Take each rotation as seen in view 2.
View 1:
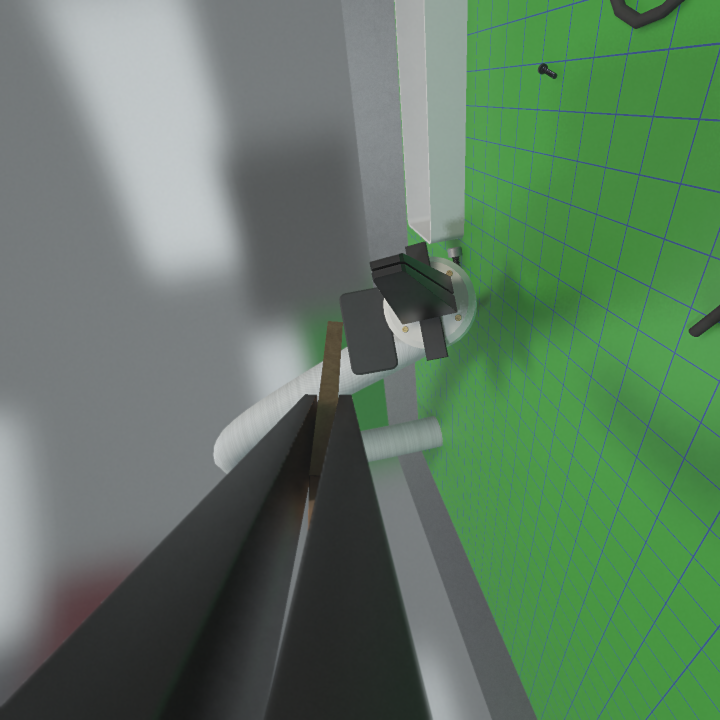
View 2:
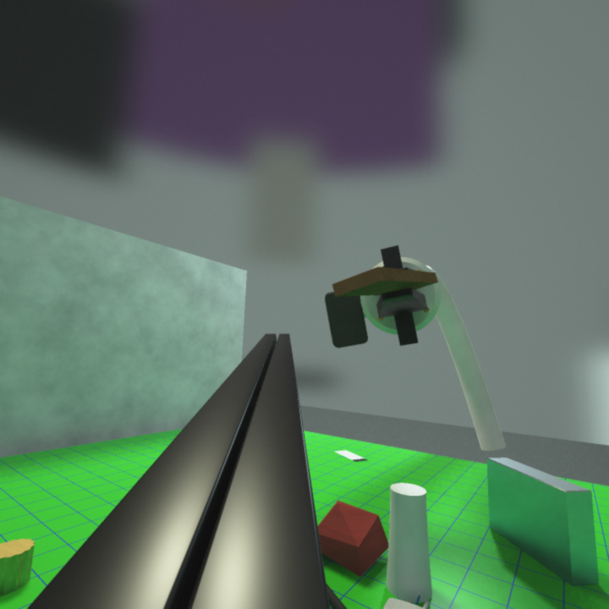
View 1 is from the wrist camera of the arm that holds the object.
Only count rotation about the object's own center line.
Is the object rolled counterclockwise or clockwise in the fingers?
Counterclockwise

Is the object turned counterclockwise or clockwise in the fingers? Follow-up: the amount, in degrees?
5 degrees counterclockwise
